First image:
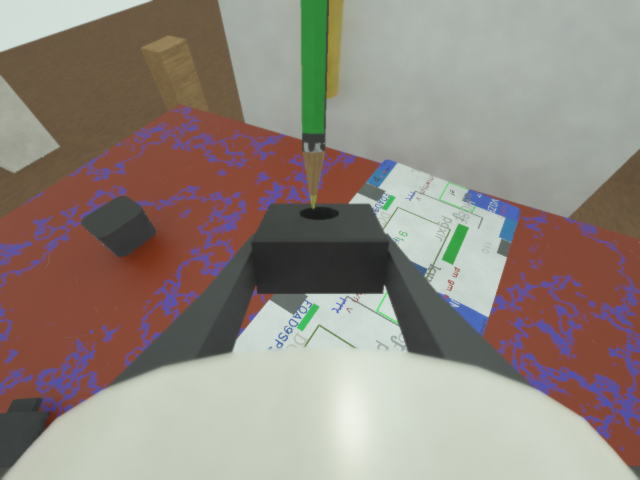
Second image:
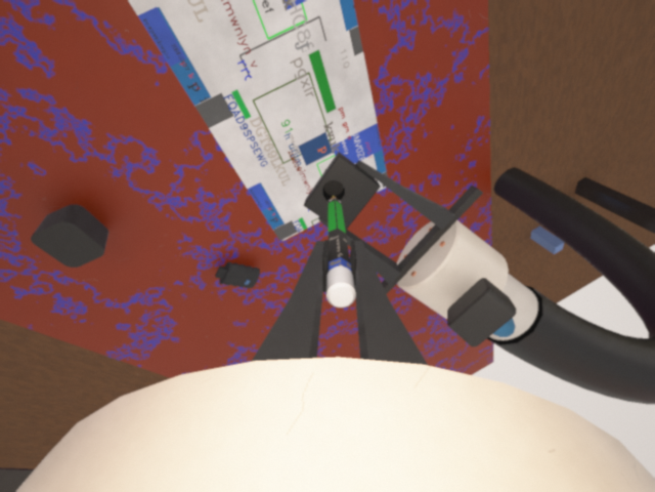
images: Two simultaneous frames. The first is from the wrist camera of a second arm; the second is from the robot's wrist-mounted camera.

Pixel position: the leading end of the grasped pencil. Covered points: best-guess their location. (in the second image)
[333, 196]

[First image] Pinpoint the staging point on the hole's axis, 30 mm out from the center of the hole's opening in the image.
[318, 137]

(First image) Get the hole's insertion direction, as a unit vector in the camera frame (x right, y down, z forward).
[0.00, 0.90, 0.44]

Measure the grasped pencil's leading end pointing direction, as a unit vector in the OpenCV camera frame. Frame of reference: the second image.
[0.00, -0.41, 0.91]

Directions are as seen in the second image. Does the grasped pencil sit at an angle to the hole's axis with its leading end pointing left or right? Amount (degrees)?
Left, 1°

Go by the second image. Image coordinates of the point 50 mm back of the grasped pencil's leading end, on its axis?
[335, 217]

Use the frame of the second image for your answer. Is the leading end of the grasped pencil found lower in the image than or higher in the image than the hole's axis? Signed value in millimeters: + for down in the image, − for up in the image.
3.0

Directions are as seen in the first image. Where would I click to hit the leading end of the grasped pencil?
[313, 207]

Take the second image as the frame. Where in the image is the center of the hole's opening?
[333, 191]

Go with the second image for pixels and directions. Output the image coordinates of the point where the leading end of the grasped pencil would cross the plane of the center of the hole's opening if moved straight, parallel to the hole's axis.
[333, 195]

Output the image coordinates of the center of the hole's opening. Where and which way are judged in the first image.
[319, 212]

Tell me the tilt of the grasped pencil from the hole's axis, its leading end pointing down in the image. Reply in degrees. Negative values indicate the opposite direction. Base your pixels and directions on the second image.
0

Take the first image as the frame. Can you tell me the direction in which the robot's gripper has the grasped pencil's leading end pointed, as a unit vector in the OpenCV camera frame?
[-0.02, 0.89, 0.45]

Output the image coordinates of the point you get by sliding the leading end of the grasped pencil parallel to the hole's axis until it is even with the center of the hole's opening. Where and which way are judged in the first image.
[313, 214]

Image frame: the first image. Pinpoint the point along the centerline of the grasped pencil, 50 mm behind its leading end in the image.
[314, 66]

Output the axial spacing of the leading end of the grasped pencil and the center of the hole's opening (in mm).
2.7 mm
